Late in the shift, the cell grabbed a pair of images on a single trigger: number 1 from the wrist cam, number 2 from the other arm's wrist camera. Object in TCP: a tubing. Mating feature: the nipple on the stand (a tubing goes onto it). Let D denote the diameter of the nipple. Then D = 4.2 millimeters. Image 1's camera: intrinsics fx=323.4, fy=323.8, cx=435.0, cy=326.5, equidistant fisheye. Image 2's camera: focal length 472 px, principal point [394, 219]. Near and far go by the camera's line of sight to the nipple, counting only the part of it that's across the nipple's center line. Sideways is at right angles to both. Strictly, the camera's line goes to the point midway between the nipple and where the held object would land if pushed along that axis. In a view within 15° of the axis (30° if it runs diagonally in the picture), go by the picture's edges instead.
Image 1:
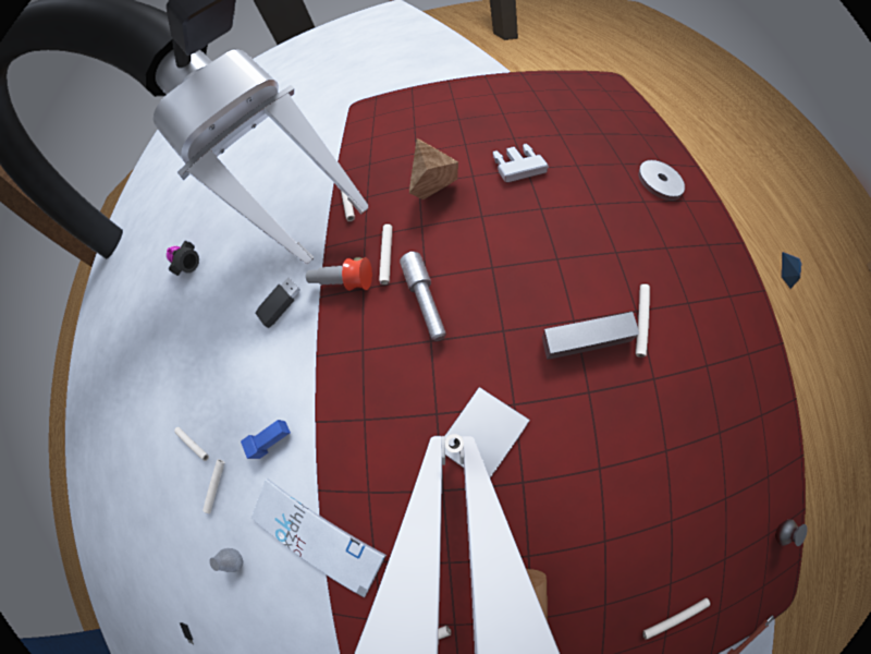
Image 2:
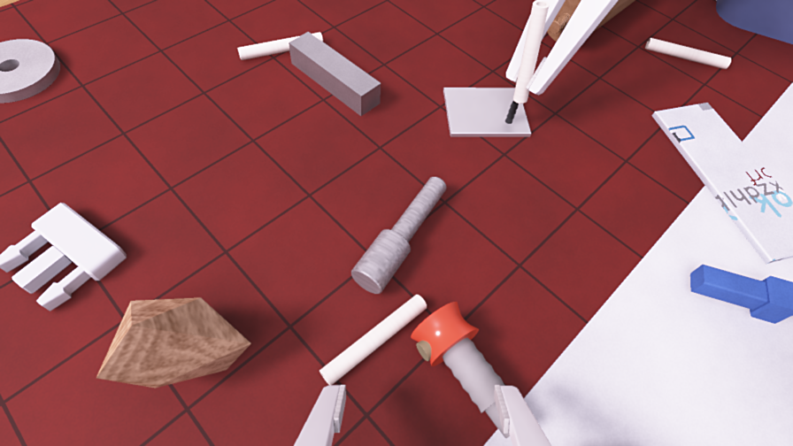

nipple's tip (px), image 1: [456, 441]
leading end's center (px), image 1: [451, 441]
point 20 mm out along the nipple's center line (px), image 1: [451, 441]
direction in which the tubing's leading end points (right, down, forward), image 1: [0.03, 0.33, 0.94]
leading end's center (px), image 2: [520, 99]
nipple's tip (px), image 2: [515, 102]
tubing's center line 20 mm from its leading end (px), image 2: [527, 65]
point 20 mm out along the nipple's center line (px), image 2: [526, 71]
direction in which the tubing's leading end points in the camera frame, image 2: [0.02, 0.65, 0.76]
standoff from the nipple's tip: 3 mm
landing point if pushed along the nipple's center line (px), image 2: [518, 104]
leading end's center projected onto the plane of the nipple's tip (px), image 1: [452, 441]
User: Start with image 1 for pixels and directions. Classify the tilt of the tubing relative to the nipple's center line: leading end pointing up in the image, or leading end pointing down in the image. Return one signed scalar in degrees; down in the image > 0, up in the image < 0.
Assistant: -1
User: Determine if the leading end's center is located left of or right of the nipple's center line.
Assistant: left
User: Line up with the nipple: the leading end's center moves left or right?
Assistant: right
